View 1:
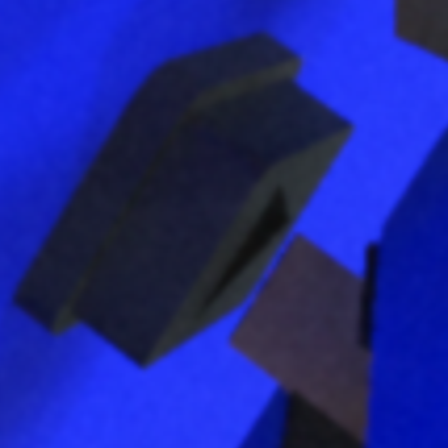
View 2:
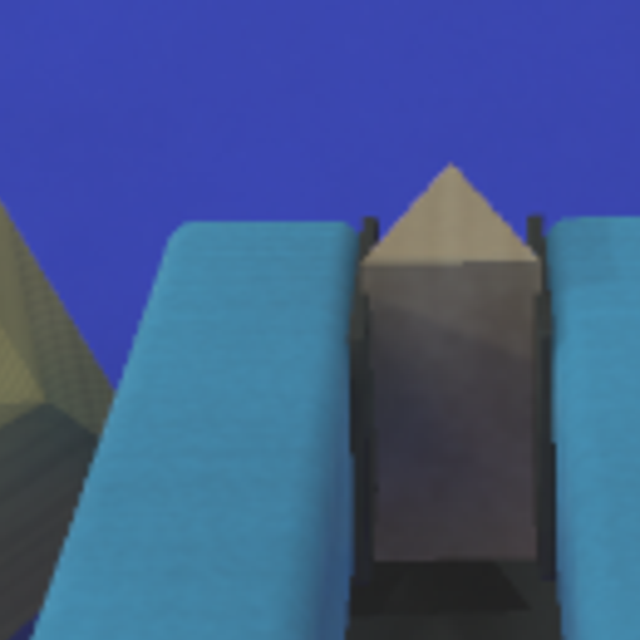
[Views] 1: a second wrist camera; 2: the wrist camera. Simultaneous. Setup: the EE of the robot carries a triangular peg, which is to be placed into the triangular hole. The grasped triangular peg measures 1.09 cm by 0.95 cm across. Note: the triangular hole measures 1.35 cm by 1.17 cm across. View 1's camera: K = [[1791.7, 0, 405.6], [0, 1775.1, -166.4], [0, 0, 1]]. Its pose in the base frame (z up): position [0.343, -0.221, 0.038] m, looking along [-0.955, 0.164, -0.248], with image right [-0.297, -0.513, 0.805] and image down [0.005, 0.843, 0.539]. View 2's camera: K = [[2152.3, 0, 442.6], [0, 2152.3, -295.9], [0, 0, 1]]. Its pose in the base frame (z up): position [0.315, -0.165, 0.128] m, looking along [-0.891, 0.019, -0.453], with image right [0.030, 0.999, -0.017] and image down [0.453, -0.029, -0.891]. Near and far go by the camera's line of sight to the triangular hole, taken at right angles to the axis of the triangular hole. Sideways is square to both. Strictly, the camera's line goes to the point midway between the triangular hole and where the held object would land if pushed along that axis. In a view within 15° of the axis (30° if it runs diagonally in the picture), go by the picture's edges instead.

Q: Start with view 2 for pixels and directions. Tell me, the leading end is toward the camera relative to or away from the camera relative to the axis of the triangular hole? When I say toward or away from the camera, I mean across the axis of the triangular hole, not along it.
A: away
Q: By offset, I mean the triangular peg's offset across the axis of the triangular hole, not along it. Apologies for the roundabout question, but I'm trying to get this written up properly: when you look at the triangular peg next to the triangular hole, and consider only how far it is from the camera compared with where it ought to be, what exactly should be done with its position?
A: Move it closer to the camera
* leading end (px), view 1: (274, 277)
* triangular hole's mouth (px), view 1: (255, 241)
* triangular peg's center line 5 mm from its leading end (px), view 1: (324, 315)
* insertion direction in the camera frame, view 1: [-0.81, -0.54, 0.25]
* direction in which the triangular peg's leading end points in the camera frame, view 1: [-0.81, -0.54, 0.25]
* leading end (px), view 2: (456, 525)
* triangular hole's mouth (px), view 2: (429, 566)
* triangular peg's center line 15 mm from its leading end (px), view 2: (453, 356)
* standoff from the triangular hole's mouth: 2.6 mm
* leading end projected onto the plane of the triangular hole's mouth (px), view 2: (457, 552)
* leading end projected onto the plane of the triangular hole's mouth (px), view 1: (248, 257)
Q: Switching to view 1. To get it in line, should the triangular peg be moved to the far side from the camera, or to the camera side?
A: To the camera side, 1.8 mm.
